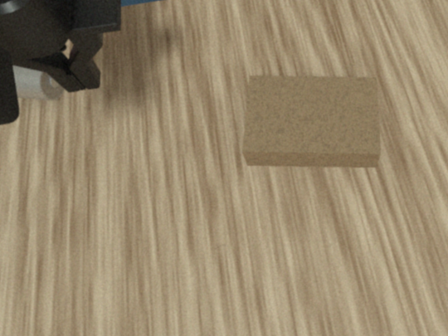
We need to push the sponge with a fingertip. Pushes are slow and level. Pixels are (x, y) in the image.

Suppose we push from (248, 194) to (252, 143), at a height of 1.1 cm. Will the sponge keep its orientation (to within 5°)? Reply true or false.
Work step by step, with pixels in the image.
In the image, it goes mostly up.
The center of mass is at (312, 121).
The push's line passes left of the center of mass.
Pushing up, left of the center of mass, turns it clockwise.
Answer: false
